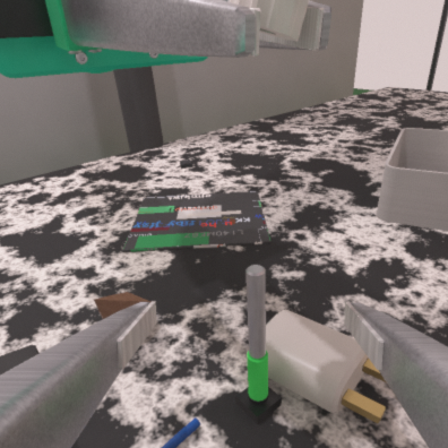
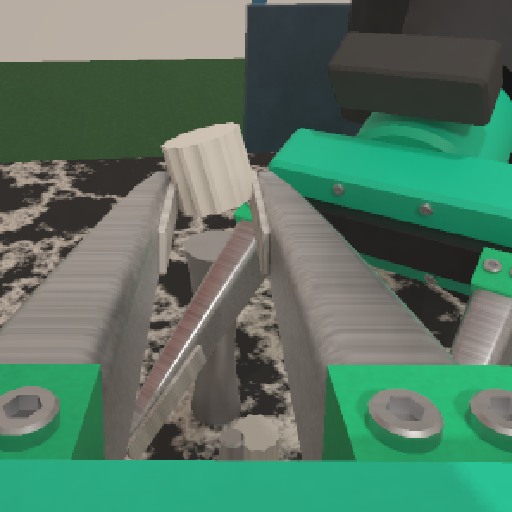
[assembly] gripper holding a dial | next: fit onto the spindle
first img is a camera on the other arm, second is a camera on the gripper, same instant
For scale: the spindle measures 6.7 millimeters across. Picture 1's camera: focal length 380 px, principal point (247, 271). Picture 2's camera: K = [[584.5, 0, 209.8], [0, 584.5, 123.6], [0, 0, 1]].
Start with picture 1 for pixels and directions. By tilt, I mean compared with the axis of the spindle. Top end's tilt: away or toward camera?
away
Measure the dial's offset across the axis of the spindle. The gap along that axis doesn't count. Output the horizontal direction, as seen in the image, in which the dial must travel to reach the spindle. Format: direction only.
left
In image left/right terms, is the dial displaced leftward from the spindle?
No
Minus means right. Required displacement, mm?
3.0 mm
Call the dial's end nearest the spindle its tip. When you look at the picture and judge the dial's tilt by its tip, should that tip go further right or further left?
The tip should go further right.
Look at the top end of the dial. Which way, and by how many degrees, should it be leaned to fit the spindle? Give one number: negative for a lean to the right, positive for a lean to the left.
+16.1°
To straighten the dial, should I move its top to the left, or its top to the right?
Top to the left
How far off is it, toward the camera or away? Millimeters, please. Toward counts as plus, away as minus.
-2.9 mm
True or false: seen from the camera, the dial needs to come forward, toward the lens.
True
